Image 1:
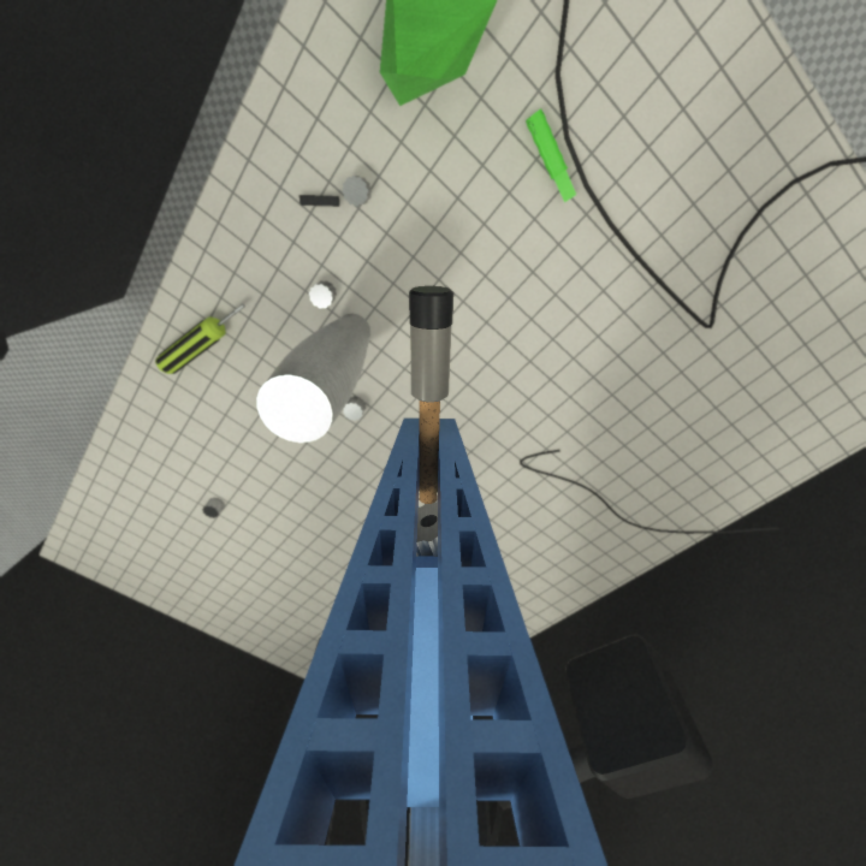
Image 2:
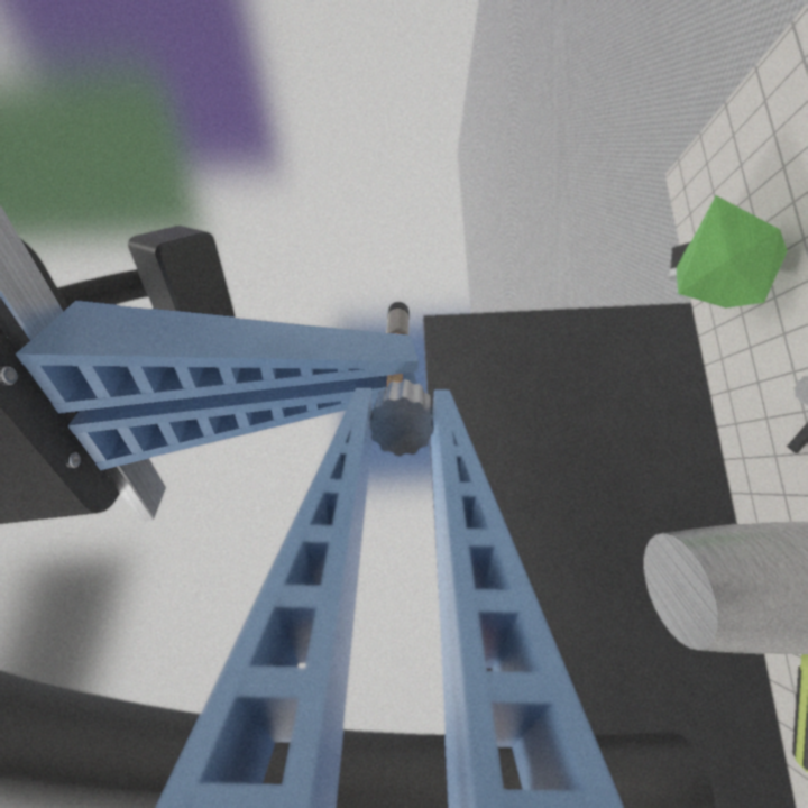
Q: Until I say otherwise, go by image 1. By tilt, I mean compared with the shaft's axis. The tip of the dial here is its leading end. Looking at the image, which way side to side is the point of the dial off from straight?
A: Left
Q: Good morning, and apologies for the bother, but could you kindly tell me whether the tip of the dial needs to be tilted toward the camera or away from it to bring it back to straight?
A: Toward
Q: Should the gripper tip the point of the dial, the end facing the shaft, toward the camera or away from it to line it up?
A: Toward the camera
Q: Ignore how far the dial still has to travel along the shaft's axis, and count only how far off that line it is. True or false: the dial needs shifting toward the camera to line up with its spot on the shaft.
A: True
